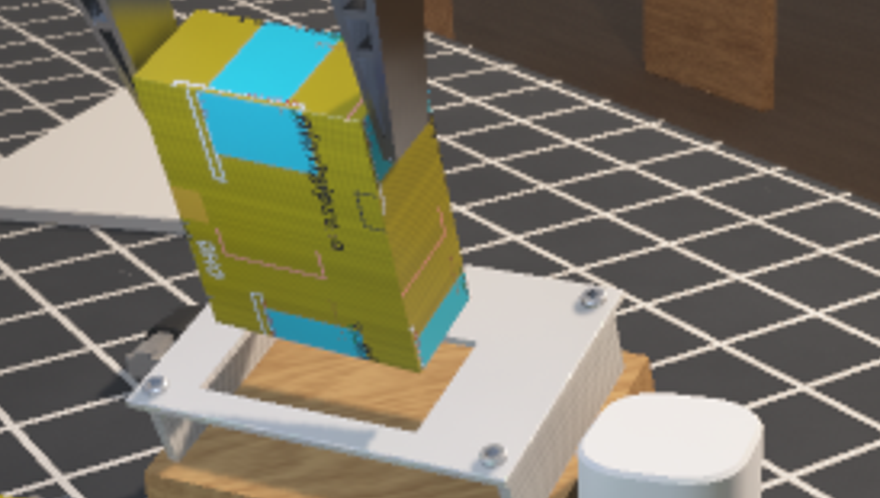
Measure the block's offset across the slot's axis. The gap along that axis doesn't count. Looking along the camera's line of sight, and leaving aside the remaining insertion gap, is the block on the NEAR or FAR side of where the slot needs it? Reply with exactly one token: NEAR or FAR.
NEAR

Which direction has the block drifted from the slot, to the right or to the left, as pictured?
It has drifted to the right.

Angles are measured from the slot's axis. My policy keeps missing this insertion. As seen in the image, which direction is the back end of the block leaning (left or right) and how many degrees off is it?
Right, 2 degrees

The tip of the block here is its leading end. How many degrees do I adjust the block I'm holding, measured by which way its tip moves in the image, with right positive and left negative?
2°

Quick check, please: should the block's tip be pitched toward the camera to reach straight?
Yes
